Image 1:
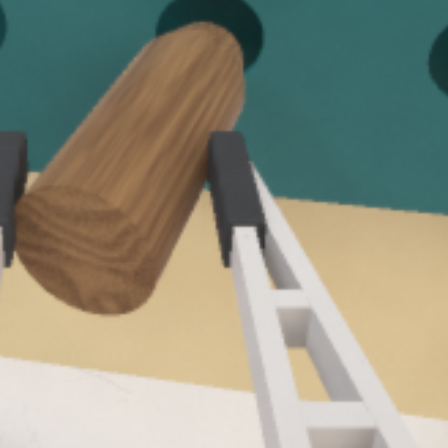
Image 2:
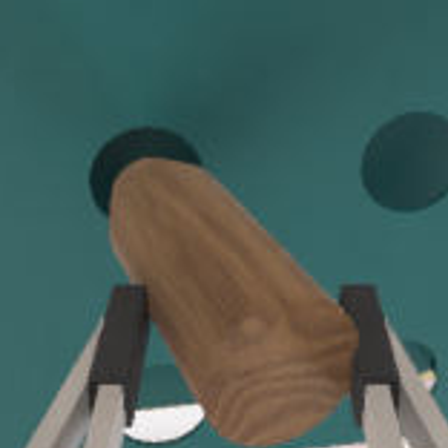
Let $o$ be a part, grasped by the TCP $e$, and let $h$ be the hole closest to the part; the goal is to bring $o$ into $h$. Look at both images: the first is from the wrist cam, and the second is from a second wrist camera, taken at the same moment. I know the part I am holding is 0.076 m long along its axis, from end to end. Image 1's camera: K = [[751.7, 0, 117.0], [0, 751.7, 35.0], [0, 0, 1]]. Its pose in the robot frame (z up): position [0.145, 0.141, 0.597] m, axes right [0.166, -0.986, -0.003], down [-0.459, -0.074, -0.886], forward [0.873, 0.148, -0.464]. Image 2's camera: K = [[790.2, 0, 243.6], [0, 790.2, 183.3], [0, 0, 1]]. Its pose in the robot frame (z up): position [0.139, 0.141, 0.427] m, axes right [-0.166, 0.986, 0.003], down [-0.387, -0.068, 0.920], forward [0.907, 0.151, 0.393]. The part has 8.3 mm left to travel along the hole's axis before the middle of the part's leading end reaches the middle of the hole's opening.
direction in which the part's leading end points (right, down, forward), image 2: [-0.38, -0.37, 0.85]
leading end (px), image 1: x=207, y=54
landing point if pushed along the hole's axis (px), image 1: x=209, y=39
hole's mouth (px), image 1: x=209, y=38
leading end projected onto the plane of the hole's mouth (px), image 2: x=147, y=179
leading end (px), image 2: x=149, y=193
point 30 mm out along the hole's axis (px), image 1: x=201, y=99
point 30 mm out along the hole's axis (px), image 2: x=155, y=234
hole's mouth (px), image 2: x=147, y=181
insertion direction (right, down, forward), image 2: [-0.17, -0.39, 0.91]
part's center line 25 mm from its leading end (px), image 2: x=182, y=237
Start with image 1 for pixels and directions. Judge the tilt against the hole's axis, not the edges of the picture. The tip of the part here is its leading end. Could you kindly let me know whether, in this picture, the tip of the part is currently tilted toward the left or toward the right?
The tip is tilted toward the right.
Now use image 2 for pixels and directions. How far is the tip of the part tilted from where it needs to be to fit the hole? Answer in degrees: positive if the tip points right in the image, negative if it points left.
-13°
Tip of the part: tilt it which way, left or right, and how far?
13° to the right
